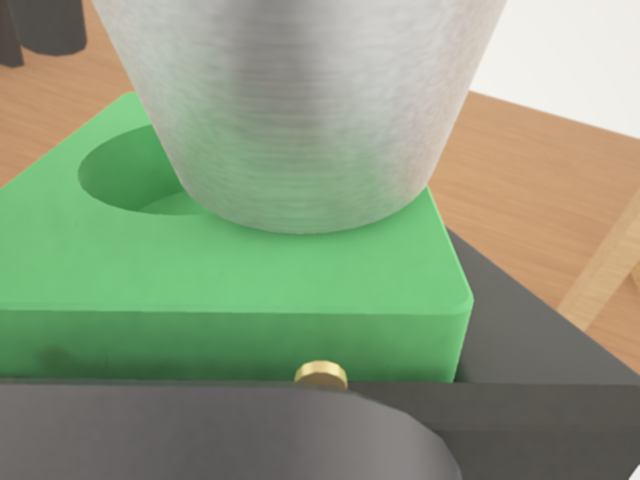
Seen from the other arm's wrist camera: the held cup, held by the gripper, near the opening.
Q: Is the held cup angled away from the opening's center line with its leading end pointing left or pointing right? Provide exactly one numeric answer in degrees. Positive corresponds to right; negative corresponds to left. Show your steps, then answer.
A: Leading end at (305, 146)
10 mm back along its center line: (304, 87)
If it were straight, that would be at (304, 83)
The difference has a component of 1.6 px left
At about 6.75 px/mm, that's 1.6 / 6.75 = 0.2 mm
Its rear end leans asin(0.2 / 10) = 1° that way, so its leading end points right
Answer: 1
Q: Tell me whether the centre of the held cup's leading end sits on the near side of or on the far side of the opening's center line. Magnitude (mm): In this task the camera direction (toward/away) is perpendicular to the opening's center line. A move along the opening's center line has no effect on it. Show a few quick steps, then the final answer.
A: Leading end at (305, 146), opening at (209, 153)
Gap along the axis ≈ 4.8 mm
Pushed straight in, it lands at (305, 173)
Its miss has a component of 25.7 px to the near side
Scale that way ≈ 2.36 px/mm
Offset = 25.7 / 2.36 = 10.9 mm
Answer: near side, 10.9 mm
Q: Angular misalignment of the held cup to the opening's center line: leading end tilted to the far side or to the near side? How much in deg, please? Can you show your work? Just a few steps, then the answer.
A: Leading end at (305, 146)
10 mm back along its center line: (304, 87)
If it were straight, that would be at (304, 83)
The difference has a component of 3.6 px to the near side
At about 2.01 px/mm, that's 3.6 / 2.01 = 1.8 mm
Its rear end leans asin(1.8 / 10) = 10° that way, so its leading end points to the far side
Answer: far side, 10 deg
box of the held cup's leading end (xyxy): [176, 89, 433, 233]
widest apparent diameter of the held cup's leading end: 257 px
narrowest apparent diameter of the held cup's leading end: 143 px
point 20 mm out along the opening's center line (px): (192, 34)
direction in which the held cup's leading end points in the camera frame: [-0.01, 0.72, 0.70]
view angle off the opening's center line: 68 deg
